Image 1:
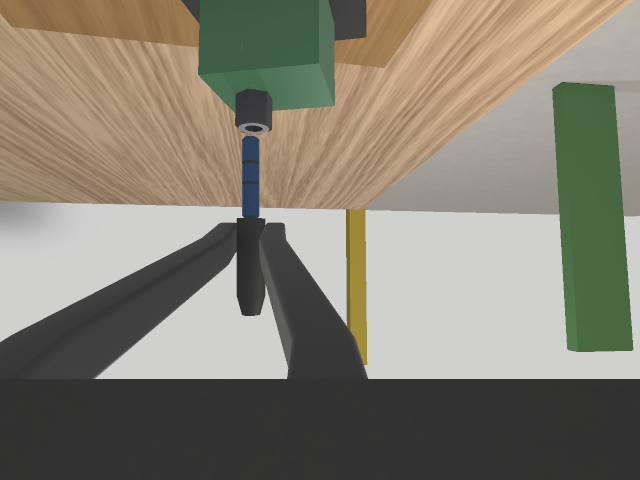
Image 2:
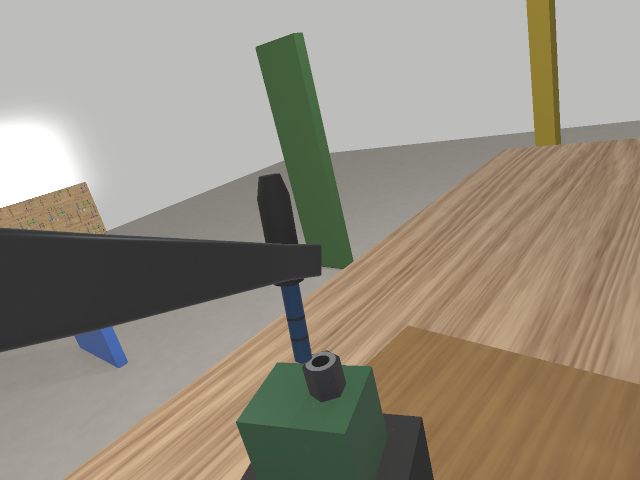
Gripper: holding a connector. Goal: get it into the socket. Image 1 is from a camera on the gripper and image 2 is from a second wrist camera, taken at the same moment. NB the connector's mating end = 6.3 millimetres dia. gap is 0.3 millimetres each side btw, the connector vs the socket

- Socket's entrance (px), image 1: (253, 128)
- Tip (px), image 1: (250, 137)
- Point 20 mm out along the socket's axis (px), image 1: (253, 178)
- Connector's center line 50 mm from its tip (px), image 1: (251, 272)
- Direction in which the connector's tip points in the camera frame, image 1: [0.00, -1.00, -0.02]
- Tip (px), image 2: (303, 360)
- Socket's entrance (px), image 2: (320, 361)
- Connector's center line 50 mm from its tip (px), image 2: (278, 223)
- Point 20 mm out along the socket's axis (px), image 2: (307, 314)
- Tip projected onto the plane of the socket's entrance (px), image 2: (308, 375)
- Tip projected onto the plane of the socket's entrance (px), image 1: (250, 120)
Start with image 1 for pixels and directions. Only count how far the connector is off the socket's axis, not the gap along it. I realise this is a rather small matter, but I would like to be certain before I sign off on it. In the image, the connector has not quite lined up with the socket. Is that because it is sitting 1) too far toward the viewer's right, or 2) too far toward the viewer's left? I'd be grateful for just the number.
2
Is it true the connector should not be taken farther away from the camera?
No
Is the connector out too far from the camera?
No
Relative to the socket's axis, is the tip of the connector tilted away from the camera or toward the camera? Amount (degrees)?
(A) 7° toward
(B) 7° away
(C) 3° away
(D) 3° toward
A
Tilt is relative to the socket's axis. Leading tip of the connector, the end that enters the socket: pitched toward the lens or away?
Toward the lens
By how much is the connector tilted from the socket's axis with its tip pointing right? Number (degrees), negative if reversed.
-1
